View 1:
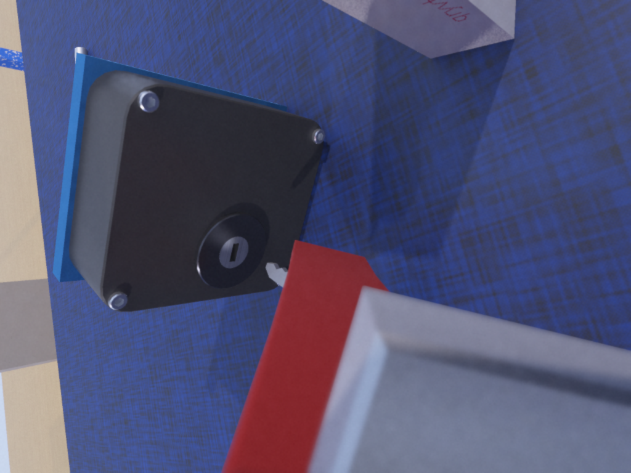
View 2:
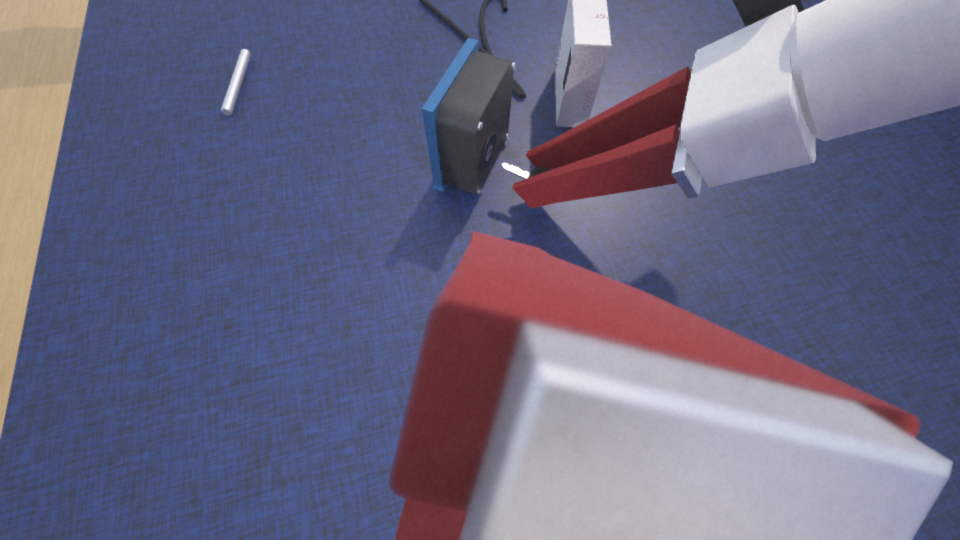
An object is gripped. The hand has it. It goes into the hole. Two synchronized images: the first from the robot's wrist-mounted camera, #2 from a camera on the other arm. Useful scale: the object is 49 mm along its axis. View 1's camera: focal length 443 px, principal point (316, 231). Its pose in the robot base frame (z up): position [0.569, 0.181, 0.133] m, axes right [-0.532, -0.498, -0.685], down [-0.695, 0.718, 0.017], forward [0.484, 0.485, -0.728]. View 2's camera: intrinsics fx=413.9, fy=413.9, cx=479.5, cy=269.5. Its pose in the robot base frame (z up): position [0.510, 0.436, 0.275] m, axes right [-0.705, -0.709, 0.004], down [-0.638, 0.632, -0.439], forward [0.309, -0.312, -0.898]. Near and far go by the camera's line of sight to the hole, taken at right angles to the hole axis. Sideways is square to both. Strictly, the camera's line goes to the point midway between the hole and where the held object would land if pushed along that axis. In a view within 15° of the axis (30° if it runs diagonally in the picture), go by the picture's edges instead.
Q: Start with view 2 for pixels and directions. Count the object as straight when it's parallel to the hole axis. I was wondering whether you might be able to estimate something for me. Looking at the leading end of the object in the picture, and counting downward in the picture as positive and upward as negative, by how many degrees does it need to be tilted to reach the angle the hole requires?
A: +6°
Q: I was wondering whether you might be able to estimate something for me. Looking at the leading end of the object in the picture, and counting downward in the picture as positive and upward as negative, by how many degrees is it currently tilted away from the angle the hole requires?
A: -6°
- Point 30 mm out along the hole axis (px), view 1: (287, 289)
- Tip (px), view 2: (502, 164)
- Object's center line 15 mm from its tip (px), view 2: (520, 172)
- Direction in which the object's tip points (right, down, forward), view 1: [-0.71, -0.43, 0.56]
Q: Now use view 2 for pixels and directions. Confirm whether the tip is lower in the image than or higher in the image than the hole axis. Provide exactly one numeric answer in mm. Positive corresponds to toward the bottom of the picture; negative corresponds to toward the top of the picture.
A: +5.1
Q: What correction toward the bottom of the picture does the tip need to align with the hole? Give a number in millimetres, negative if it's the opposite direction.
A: -5.1
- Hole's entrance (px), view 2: (489, 152)
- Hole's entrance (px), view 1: (234, 252)
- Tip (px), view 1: (268, 265)
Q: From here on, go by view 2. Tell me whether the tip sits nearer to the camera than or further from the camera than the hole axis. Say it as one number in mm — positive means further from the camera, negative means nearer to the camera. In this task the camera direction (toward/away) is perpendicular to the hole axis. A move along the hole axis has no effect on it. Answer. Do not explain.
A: +5.4
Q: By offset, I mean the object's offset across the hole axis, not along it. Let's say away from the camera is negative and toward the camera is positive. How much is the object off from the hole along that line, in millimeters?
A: -5.4 mm
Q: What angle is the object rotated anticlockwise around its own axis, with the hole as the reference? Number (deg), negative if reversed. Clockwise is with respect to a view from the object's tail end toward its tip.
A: -2
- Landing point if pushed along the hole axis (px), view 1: (250, 252)
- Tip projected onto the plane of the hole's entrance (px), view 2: (488, 160)
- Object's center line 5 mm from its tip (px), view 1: (277, 271)
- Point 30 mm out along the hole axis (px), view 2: (527, 165)
